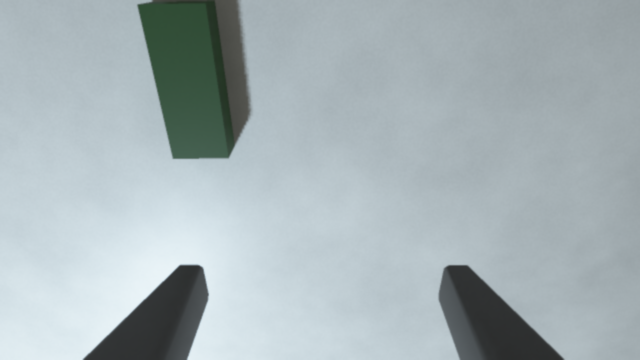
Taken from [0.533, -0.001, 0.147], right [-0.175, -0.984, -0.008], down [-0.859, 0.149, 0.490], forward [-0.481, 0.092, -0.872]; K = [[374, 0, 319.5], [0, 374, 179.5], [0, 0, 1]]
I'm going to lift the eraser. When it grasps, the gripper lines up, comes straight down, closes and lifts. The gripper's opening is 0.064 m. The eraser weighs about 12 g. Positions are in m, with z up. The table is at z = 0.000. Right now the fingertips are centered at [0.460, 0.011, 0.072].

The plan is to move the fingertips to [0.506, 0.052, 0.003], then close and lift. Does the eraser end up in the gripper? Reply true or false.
true

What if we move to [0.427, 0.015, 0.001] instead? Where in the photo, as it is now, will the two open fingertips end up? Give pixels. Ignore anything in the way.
[260, 226] and [393, 226]

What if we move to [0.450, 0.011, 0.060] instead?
[226, 277] and [431, 278]
